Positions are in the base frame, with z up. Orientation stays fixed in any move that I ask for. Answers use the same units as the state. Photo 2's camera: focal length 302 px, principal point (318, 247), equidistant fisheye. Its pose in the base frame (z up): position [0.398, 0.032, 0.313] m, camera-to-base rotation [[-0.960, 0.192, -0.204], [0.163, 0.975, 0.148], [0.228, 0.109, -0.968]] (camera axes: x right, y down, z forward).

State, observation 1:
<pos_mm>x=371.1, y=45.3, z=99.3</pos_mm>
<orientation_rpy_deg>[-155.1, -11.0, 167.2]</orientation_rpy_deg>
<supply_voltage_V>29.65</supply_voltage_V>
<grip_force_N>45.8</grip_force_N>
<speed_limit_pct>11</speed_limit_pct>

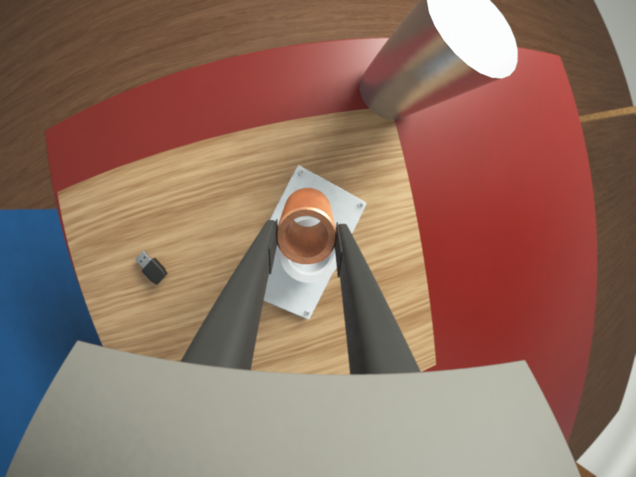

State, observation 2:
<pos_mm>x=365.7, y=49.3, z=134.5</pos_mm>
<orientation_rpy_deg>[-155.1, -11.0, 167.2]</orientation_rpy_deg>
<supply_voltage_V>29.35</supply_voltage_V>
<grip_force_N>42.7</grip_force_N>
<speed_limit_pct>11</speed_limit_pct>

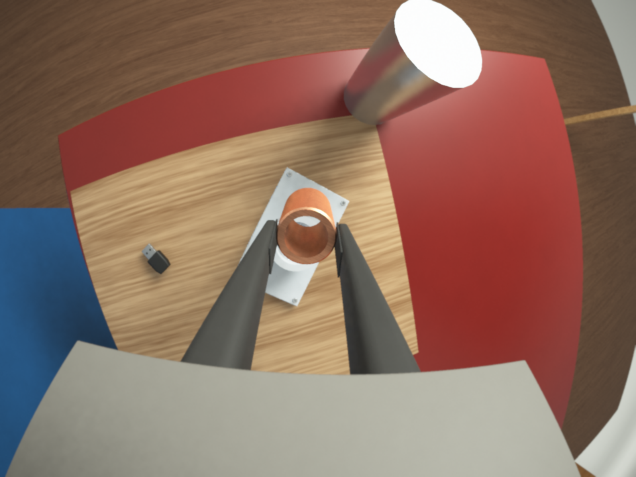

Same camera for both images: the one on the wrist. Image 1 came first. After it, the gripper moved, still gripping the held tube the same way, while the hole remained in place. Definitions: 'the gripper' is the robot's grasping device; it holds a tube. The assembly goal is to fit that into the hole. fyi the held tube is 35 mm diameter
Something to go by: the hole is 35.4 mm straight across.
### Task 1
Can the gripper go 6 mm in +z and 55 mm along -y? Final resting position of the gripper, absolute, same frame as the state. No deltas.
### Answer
x=365.7, y=-5.7, z=140.5
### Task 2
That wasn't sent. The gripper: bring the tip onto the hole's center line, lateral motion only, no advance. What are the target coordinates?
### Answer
x=371.5, y=77.9, z=134.5
